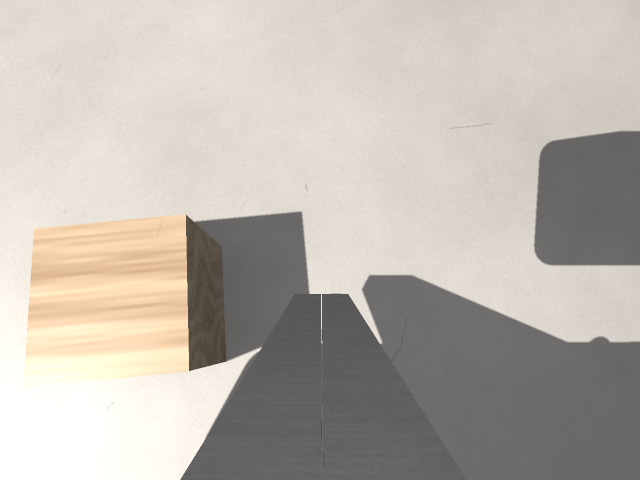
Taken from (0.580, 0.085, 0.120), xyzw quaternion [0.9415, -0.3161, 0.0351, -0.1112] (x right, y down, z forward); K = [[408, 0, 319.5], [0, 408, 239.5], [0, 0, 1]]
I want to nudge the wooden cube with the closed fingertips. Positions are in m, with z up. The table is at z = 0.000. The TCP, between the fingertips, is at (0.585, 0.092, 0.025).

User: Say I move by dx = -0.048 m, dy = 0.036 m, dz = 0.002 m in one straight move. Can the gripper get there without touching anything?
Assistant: No

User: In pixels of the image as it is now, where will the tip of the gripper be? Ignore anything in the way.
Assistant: (58, 297)

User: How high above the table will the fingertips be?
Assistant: 0.027 m
